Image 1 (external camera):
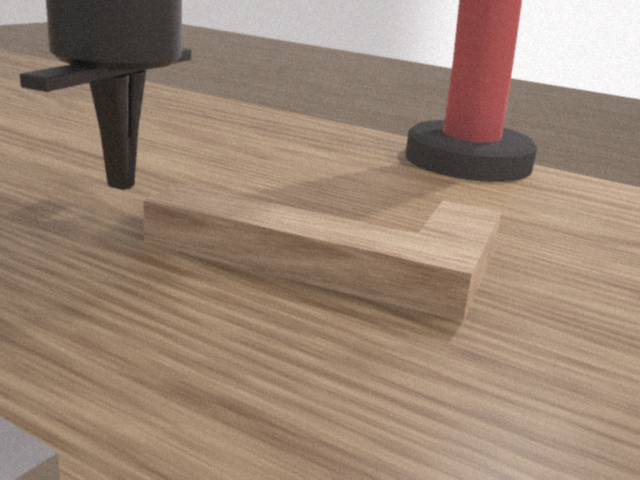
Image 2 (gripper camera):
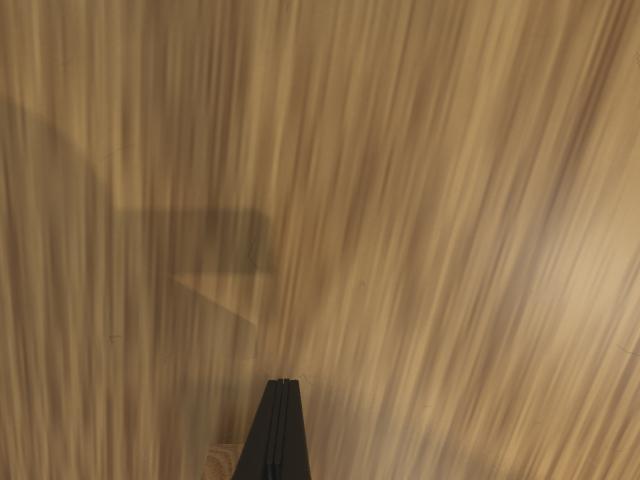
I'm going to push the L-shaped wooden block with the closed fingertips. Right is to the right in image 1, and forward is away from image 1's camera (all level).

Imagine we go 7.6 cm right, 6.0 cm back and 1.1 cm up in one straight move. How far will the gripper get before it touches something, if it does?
About 2.7 cm
